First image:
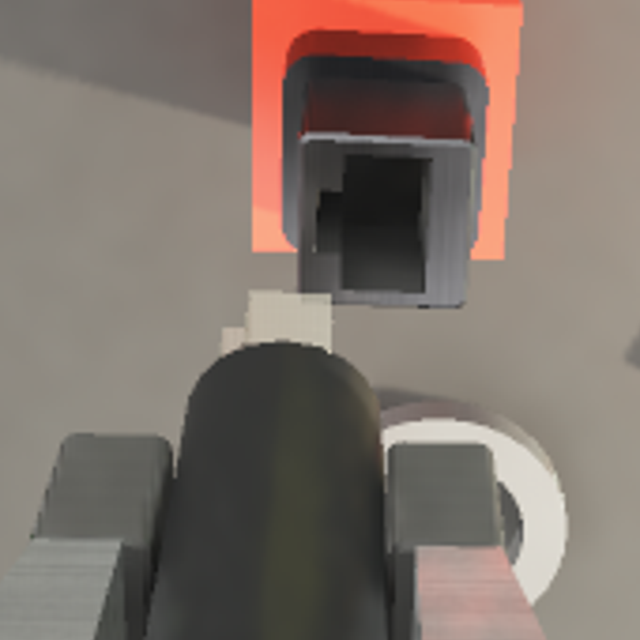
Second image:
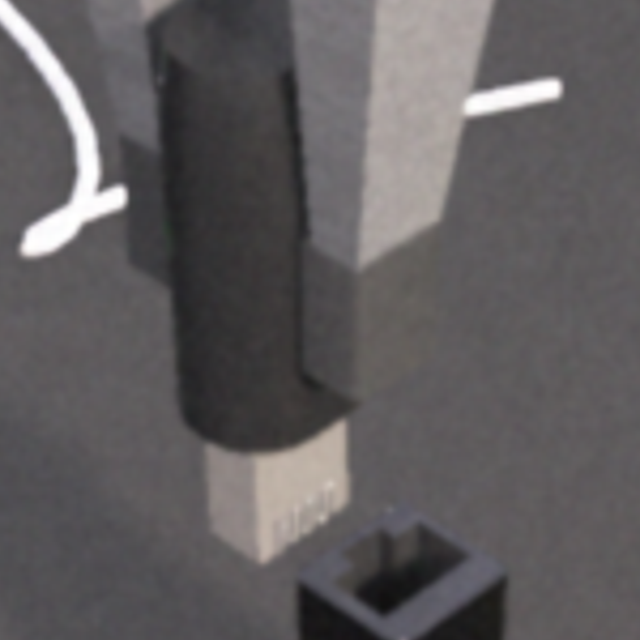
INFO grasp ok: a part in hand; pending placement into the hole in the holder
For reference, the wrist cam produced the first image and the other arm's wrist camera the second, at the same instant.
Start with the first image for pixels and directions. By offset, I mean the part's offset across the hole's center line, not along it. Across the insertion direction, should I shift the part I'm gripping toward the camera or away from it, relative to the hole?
I should shift it toward the camera.
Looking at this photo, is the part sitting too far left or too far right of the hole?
It's sitting too far left.
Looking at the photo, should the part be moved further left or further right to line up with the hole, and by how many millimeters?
Further right, 7.5 mm
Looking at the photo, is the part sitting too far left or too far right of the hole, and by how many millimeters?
Too far left, 7.5 mm
